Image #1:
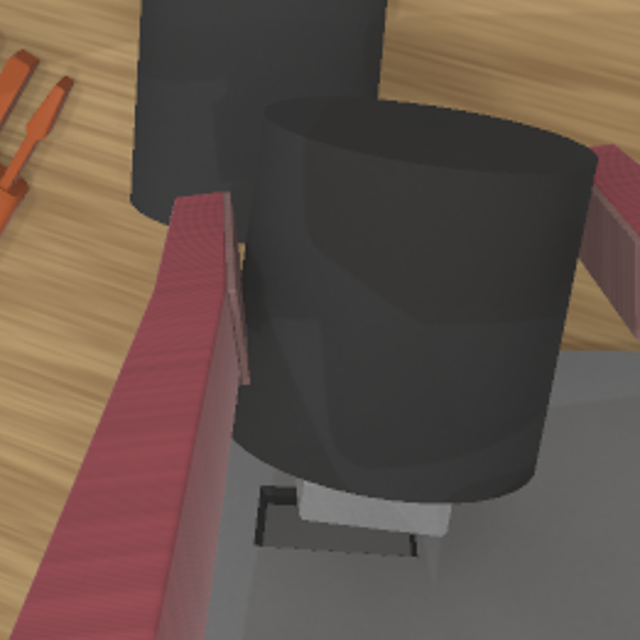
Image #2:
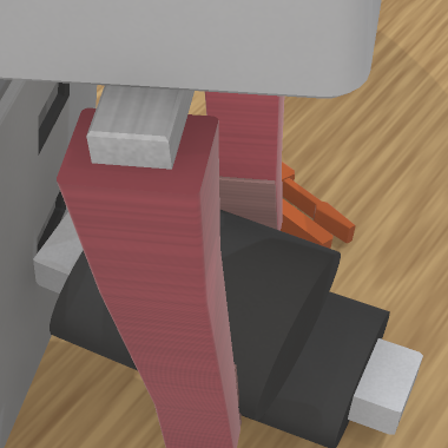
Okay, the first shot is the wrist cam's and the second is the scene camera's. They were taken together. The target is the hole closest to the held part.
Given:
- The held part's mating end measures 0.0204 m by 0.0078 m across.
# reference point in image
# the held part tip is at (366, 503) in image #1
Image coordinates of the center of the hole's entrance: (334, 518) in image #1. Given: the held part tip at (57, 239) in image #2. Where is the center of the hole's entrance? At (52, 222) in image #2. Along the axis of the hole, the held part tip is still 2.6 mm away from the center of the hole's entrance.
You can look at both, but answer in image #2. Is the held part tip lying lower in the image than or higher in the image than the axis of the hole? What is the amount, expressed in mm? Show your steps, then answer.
Tip at (57, 239), hole at (52, 222)
Gap along the axis ≈ 2.6 mm
Pushed straight in, it lands at (46, 237)
Its miss has a component of 15.4 px down in the image
Scale that way ≈ 4.59 px/mm
Offset = 15.4 / 4.59 = 3.4 mm
Final answer: 3.4 mm lower
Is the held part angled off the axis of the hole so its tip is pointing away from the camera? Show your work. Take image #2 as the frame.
If it were straight, the held part would be seen about 78° from end-on
It's seen about 68° from end-on
Its back end leans 78 - 68 = 10° toward the camera, so its tip points away from the camera
Final answer: Yes
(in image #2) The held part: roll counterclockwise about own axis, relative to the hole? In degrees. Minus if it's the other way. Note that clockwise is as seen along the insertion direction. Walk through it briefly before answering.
Across its tip, its midline runs from (34, 270) to (79, 209)
Matched to the hole, that would run from (34, 265) to (79, 215)
So it's rolled about 9° counterclockwise
Final answer: +9
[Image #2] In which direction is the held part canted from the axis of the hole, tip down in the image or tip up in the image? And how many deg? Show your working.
Tip at (57, 239)
50 mm back along its center line: (271, 322)
If it were straight, that would be at (286, 286)
The difference has a component of 36.8 px down in the image
At about 4.85 px/mm, that's 36.8 / 4.85 = 7.6 mm
Its back end leans asin(7.6 / 50) = 9° that way, so its tip points up in the image
Final answer: 9° up
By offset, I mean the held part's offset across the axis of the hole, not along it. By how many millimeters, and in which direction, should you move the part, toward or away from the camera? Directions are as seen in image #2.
3.4 mm away from the camera
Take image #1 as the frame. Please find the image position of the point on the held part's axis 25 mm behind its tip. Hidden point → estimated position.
(392, 345)
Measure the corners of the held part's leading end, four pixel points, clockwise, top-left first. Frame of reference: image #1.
(296, 471), (426, 487), (441, 536), (301, 519)
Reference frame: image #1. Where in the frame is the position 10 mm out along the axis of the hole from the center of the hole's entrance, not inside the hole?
(327, 454)
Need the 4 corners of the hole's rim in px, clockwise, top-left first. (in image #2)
(65, 180), (65, 208), (38, 266), (38, 238)
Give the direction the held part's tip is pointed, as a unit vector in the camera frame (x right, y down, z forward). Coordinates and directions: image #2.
[-0.88, -0.34, 0.34]
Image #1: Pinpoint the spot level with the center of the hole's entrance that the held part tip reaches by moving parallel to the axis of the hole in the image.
(368, 519)
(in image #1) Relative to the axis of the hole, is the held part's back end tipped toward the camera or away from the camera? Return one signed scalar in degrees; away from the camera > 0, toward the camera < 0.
-1
